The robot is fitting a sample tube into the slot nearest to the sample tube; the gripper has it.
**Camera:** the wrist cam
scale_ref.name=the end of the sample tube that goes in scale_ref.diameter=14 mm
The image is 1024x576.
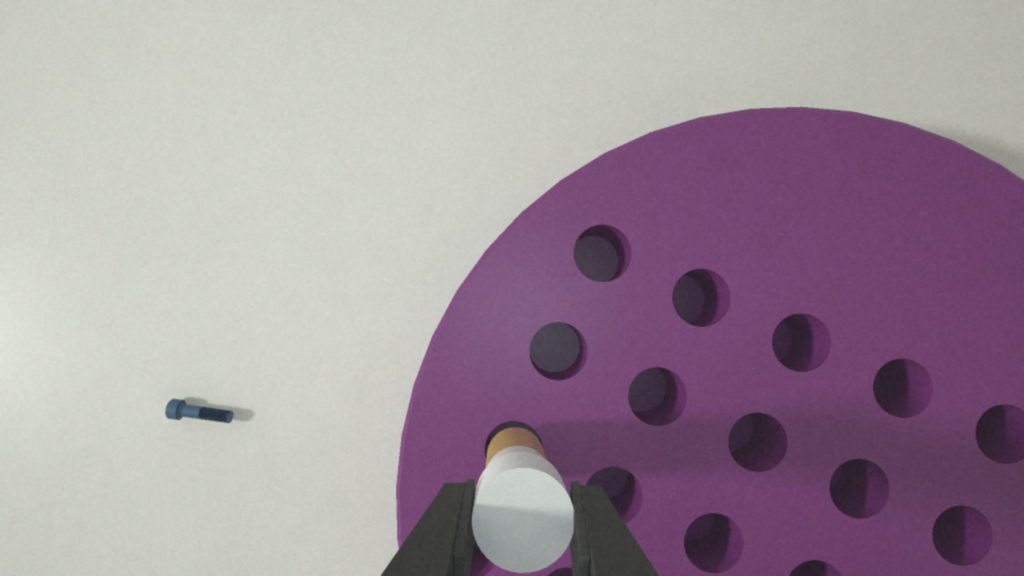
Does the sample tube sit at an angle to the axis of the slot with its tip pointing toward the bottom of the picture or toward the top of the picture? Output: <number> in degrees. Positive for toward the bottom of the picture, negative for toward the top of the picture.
1

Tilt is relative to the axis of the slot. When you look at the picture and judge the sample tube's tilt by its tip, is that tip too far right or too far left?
The tip is too far left.

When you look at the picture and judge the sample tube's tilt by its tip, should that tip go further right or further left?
The tip should go further right.

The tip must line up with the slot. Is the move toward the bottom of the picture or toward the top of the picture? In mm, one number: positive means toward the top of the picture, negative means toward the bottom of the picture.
0.0

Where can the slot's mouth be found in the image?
[513, 450]

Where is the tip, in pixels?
[515, 455]

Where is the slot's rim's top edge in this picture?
[513, 420]

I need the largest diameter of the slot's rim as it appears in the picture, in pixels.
59 px

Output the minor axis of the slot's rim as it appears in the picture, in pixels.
58 px

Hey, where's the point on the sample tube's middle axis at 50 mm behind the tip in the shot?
[521, 508]

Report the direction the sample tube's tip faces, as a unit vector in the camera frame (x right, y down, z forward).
[-0.02, 0.07, 1.00]

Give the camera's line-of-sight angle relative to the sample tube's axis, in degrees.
10°

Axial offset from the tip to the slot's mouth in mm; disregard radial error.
Hard to tell when looking along the axis: probably 0 to 14 mm. A look from the side would settle it.

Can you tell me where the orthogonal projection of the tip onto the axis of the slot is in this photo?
[513, 455]
